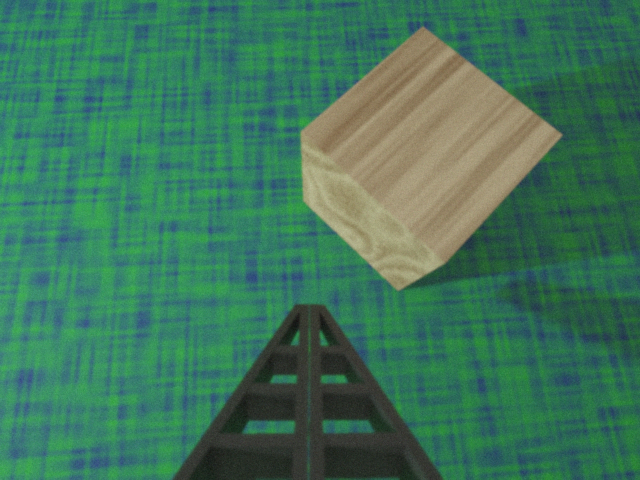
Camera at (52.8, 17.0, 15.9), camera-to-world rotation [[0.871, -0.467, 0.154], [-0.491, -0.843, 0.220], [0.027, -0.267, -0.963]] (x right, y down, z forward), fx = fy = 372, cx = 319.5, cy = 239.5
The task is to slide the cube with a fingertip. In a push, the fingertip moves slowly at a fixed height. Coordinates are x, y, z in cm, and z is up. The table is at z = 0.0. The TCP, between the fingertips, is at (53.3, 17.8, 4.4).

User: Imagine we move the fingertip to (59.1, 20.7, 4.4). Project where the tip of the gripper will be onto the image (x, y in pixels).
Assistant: (415, 153)

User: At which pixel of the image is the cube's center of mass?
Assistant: (408, 174)

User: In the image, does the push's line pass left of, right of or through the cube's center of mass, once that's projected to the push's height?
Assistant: Through it

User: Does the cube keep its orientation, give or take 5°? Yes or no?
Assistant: Yes

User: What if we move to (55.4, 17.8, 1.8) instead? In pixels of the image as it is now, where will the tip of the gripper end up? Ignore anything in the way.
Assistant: (357, 290)

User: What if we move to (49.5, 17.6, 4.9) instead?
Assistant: (191, 387)
